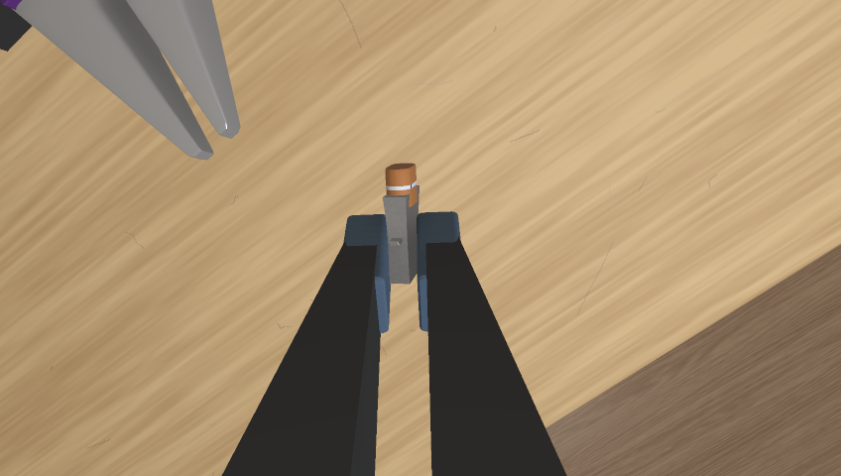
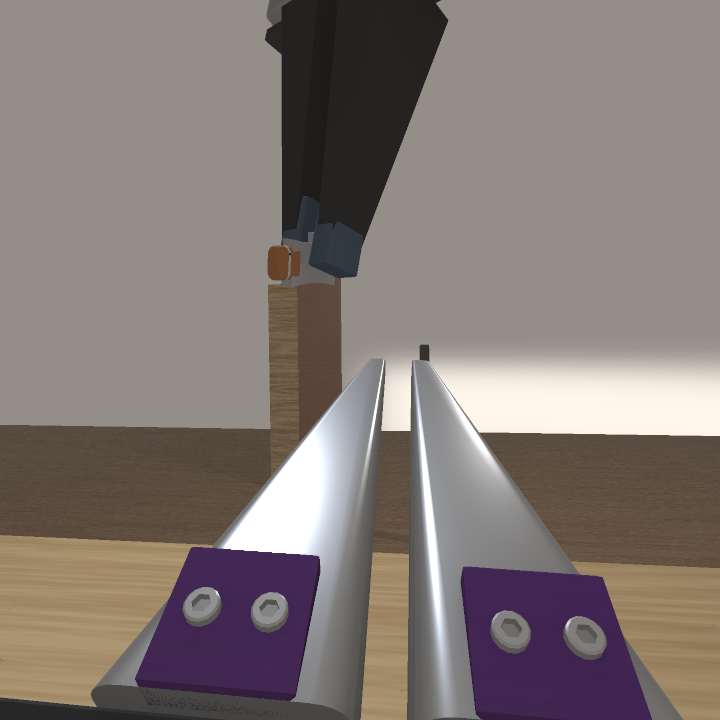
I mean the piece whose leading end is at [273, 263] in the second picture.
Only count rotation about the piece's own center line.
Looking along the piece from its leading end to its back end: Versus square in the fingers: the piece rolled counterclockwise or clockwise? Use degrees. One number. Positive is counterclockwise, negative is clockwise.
-11

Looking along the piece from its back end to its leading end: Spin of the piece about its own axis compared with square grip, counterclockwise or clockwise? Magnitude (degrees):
11° counterclockwise

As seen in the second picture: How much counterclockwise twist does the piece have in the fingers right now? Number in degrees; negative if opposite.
-11

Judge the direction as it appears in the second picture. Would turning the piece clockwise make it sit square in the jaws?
no
